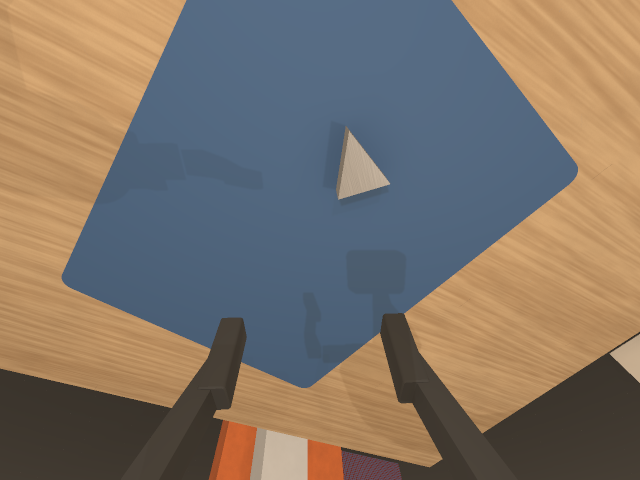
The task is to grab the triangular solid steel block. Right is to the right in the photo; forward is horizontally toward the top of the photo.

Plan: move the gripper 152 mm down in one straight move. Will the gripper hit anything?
Yes

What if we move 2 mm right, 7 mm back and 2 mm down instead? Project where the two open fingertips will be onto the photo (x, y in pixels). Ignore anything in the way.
(251, 334) and (381, 331)

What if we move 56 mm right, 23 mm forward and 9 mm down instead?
(368, 272) and (505, 268)
